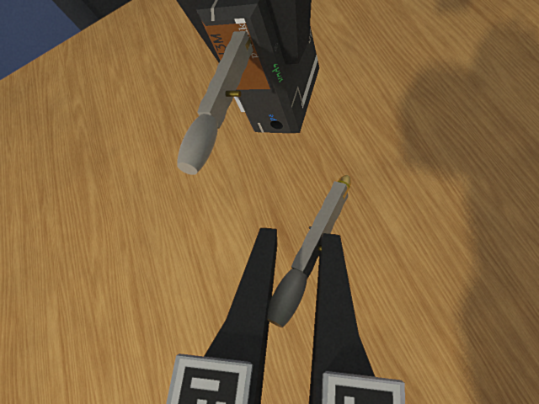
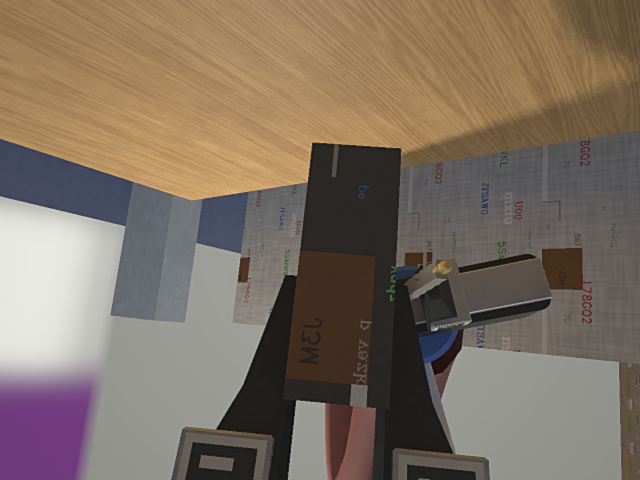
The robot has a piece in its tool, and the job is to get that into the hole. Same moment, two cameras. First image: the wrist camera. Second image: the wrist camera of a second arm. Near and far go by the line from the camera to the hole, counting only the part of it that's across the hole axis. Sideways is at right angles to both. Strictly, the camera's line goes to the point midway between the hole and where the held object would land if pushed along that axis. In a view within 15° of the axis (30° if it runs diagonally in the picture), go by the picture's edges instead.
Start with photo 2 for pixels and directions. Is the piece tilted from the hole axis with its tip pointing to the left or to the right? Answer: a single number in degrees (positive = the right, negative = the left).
9.8
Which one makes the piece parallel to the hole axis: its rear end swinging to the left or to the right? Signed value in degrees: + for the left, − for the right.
-9.8
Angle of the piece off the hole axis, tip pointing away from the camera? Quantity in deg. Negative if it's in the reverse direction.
7.0
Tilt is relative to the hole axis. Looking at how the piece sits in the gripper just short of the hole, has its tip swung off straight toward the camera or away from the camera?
Its tip has swung 7.0° away from the camera.
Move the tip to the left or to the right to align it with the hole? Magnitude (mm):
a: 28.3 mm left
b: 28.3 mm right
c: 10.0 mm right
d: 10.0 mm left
a
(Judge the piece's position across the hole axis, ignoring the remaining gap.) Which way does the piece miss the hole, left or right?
right
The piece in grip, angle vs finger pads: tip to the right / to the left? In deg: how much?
21.0 degrees right
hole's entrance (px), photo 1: [276, 124]
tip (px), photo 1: [347, 177]
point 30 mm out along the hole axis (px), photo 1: [253, 194]
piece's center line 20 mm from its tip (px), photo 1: [321, 229]
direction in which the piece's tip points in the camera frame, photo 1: [0.46, -0.80, 0.39]
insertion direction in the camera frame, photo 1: [0.27, -0.86, 0.43]
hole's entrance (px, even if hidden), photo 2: [358, 233]
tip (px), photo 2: [447, 265]
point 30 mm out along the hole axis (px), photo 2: [354, 261]
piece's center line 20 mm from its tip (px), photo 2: [424, 280]
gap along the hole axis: 21.2 mm
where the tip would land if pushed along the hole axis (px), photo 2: [465, 245]
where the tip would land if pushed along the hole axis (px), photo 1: [358, 125]
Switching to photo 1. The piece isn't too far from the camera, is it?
No, it isn't.
